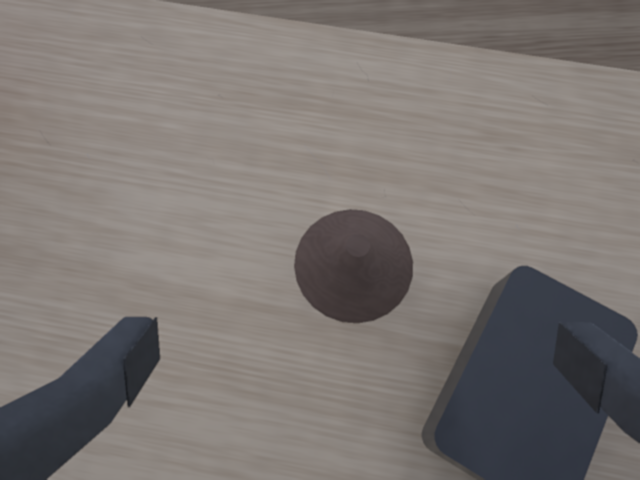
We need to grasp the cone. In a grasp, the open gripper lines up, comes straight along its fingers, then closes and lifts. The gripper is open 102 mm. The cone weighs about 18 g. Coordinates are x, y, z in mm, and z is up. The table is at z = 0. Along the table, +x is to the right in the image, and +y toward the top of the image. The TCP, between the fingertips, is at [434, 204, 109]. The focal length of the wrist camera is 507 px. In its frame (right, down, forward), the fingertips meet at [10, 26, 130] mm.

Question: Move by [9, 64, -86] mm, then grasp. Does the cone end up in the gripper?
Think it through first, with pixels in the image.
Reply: Open fingertips: [248, 226] and [470, 229]
Their height above the table: 23 mm
Way in: clear.
The fingers overlap it by 10 mm from their tips.
They meet a corner or a slope.
That's too steep for friction to hold.
Answer: No.

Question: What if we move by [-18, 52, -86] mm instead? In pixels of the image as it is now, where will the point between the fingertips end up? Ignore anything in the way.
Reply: [301, 253]

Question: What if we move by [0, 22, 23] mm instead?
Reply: [362, 227]

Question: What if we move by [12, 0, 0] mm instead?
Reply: [402, 340]

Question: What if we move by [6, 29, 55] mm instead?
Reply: [410, 125]
